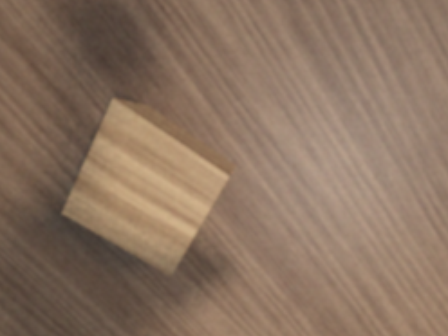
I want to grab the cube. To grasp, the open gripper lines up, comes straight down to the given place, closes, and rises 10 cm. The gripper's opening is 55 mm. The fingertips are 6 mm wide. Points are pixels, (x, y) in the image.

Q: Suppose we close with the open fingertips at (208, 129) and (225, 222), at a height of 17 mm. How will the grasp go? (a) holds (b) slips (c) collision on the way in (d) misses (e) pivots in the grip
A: b
